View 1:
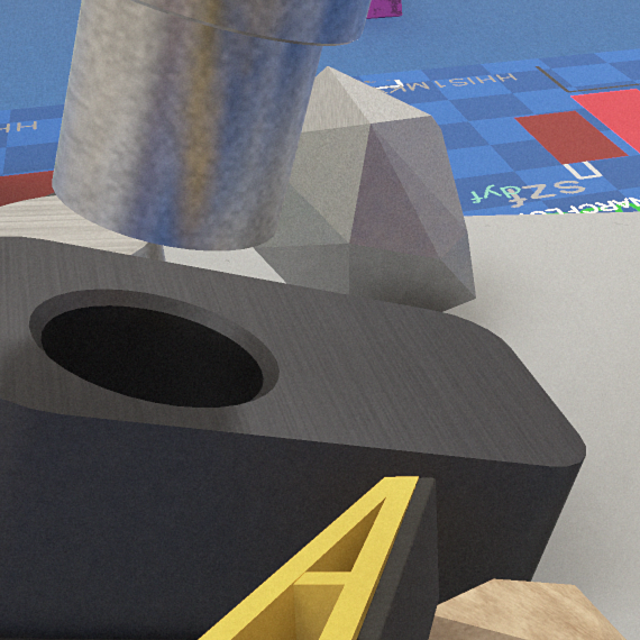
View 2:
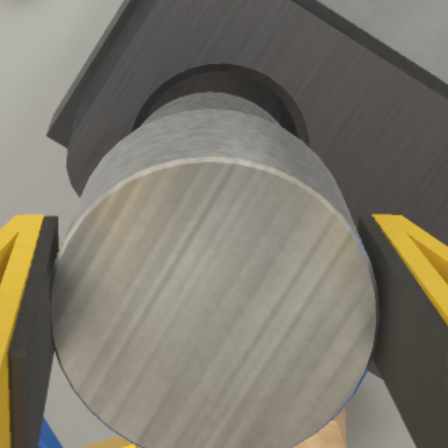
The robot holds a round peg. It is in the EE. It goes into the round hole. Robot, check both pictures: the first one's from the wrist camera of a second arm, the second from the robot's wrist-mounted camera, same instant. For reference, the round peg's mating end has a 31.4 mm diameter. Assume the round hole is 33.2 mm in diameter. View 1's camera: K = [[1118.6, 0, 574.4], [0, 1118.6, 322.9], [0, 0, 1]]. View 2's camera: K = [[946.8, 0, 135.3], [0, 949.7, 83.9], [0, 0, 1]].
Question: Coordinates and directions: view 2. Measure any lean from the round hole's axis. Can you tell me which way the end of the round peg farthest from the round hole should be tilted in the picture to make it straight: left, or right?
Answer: Right
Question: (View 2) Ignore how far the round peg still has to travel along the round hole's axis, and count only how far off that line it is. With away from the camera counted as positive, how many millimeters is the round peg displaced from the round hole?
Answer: -3.2 mm
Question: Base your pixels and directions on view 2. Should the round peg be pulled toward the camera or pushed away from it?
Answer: pushed
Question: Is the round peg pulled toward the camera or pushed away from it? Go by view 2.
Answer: pulled
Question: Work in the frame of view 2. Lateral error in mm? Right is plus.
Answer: -2.8 mm
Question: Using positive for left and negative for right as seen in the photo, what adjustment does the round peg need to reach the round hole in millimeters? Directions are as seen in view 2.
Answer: -2.8 mm
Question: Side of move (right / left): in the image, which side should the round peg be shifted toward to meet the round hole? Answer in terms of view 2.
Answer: Right
